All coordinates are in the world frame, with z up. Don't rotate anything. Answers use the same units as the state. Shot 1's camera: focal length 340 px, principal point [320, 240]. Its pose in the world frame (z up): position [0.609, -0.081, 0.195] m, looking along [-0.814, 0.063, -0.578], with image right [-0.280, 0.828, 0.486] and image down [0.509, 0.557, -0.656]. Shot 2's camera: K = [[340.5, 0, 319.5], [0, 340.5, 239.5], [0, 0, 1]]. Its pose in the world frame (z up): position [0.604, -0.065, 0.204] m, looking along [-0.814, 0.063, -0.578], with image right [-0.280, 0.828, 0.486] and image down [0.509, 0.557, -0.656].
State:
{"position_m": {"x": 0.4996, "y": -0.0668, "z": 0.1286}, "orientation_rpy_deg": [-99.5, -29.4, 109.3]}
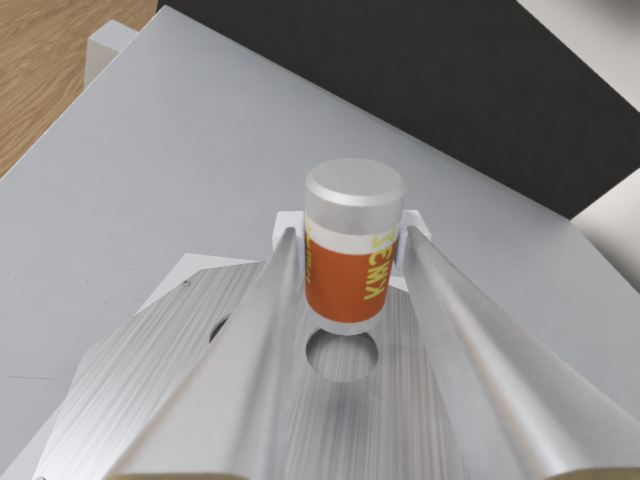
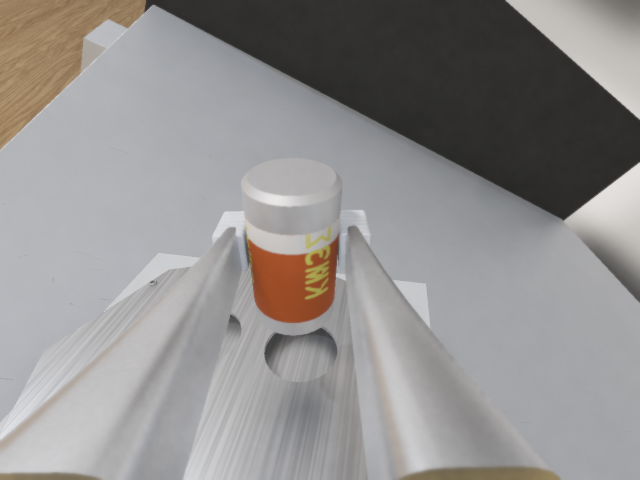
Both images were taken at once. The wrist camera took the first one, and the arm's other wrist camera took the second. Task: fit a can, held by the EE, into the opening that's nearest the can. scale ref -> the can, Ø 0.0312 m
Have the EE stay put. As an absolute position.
{"x": 0.4996, "y": -0.0668, "z": 0.1286}

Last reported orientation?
[-99.5, -29.4, 109.3]

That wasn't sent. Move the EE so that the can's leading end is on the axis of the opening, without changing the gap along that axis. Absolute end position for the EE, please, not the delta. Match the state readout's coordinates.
{"x": 0.4933, "y": -0.0679, "z": 0.1284}
